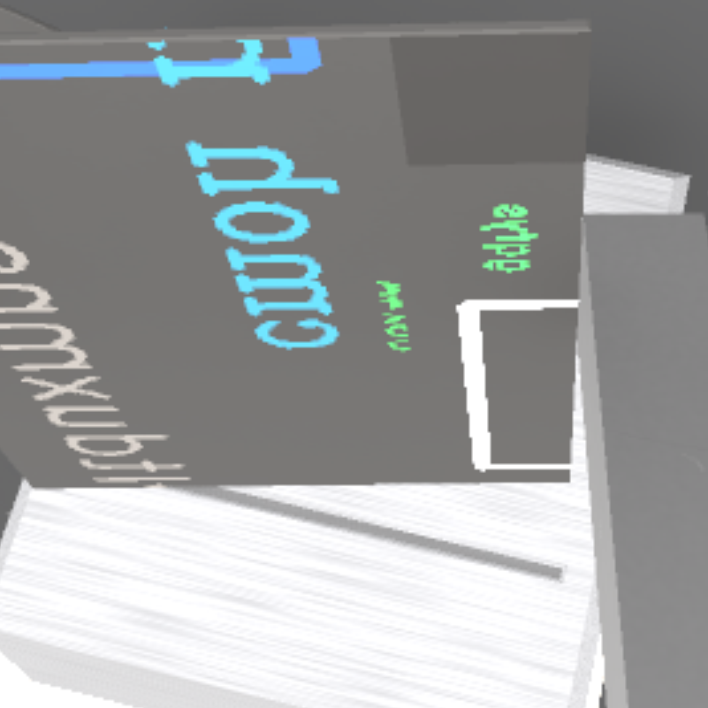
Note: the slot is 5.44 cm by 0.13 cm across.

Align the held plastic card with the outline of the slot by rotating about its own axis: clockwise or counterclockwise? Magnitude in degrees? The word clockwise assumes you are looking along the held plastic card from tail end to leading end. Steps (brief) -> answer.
Across its leading end, its midline runs from [47, 485] to [555, 478]
Matched to the slot, that would run from [60, 428] to [550, 537]
So it's rolled about 13° counterclockwise
Answer: 13 deg clockwise

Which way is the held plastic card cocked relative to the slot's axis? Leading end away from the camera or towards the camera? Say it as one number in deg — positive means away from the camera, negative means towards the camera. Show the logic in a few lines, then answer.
If it were straight, the held plastic card would be seen about 17° from end-on
It's seen about 19° from end-on
Its tail end leans 19 - 17 = 2° away from the camera, so its leading end points towards the camera
Answer: -2

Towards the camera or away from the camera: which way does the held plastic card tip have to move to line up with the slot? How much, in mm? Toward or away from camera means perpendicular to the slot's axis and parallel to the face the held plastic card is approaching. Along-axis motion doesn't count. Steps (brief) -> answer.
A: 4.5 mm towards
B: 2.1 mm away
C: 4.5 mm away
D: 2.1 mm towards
Leading end at [300, 481], slot at [334, 519]
Gap along the axis ≈ 31.7 mm
Pushed straight in, it lands at [321, 561]
Its miss has a component of 37.7 px towards the camera
Scale that way ≈ 8.43 px/mm
Offset = 37.7 / 8.43 = 4.5 mm
Answer: C

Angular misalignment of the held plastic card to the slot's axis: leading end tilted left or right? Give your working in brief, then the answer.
Leading end at [300, 481]
50 mm back along its center line: [222, 282]
If it were straight, that would be at [250, 288]
The difference has a component of 26.0 px left
At about 13.33 px/mm, that's 26.0 / 13.33 = 2.0 mm
Its tail end leans asin(2.0 / 50) = 2° that way, so its leading end points right
Answer: right

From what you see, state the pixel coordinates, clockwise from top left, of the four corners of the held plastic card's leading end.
[48, 480], [555, 474], [556, 482], [47, 489]

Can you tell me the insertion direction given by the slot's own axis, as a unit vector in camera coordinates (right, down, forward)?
[0.00, 0.47, 0.88]

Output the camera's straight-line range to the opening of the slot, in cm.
21.5 cm

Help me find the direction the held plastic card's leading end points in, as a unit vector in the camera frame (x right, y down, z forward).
[0.04, 0.47, 0.88]
